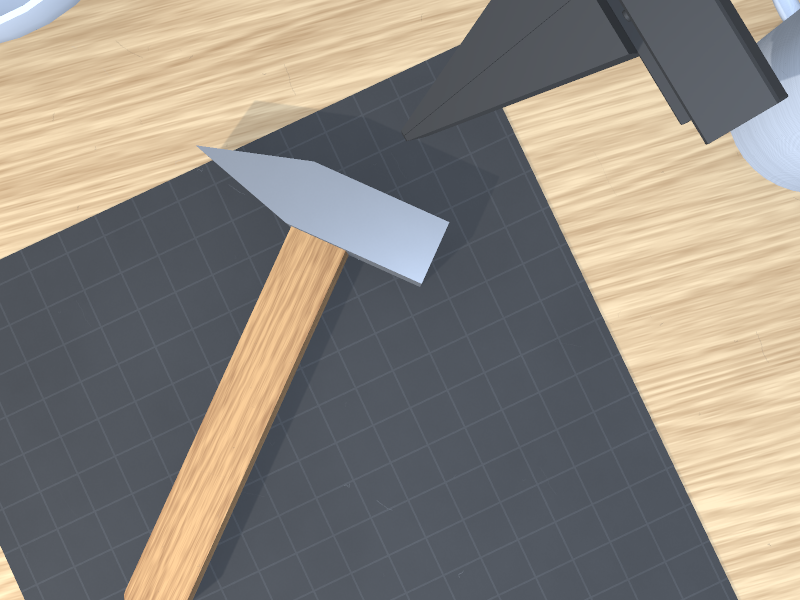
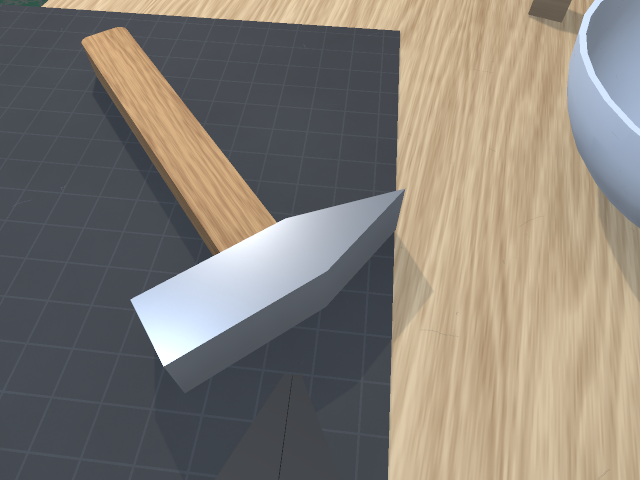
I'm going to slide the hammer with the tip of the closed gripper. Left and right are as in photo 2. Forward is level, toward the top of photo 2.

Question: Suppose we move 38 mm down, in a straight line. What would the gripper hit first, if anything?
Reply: The table

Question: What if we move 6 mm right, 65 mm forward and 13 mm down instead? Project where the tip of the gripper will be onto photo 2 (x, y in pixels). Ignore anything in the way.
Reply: (313, 257)
